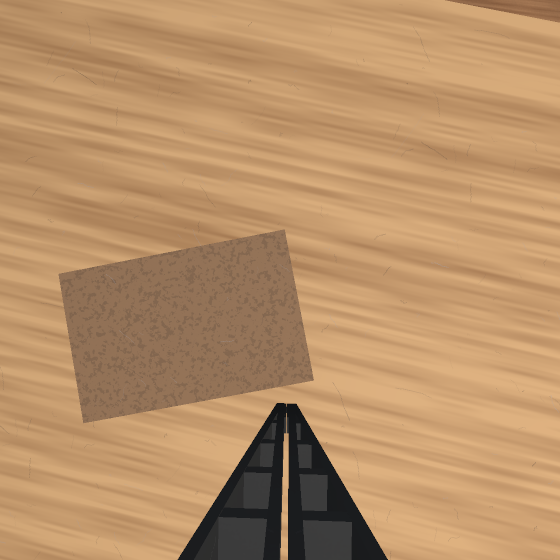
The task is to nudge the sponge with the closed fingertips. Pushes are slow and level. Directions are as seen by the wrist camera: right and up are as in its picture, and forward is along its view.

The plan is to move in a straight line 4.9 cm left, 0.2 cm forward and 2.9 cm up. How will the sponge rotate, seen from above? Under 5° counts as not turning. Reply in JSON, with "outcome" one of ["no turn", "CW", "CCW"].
{"outcome": "CW"}
